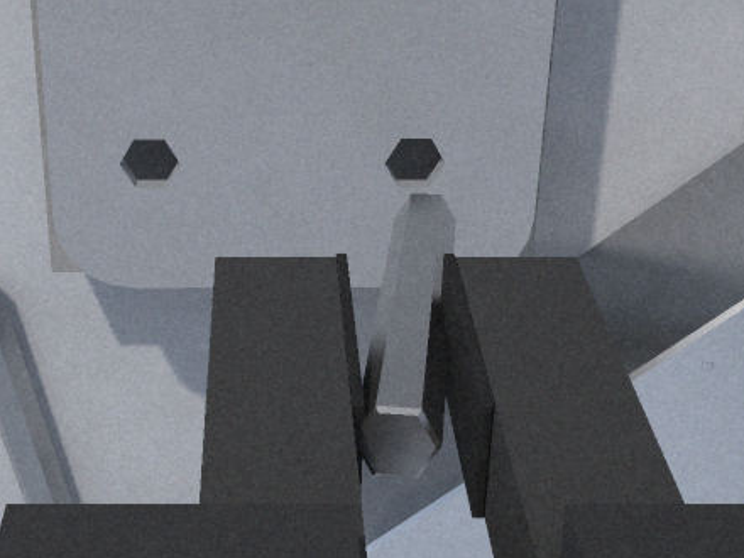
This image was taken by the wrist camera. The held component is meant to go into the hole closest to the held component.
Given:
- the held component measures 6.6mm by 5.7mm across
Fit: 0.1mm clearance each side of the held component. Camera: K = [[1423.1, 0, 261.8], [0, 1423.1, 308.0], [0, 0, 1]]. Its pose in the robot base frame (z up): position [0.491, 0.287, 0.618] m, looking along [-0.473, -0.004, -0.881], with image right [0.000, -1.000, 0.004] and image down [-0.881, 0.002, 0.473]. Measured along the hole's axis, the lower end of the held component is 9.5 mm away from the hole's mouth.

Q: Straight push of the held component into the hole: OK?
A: Not yet. Tilt the held component's back end 6 degrees to the right and 9 degrees further from the camera, pivoting on its tip. Move the held component 2.4 mm nearer to the camera. Then guide it straight in.

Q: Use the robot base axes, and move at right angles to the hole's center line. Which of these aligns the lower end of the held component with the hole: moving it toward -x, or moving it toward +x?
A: +x

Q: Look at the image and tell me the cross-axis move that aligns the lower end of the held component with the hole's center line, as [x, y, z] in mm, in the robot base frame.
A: [2.5, 0.3, 0.0]

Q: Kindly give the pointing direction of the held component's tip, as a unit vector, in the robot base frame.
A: [-0.12, -0.15, -0.98]

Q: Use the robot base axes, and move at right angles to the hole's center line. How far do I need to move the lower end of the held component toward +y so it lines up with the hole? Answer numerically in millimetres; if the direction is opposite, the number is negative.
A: 0.3
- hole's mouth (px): [415, 163]
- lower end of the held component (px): [425, 218]
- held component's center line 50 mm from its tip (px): [400, 414]
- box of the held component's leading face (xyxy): [396, 192, 454, 243]
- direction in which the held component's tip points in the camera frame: [0.14, -0.36, 0.92]
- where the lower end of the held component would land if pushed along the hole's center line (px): [416, 183]
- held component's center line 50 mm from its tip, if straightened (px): [492, 486]
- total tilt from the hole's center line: 11 degrees
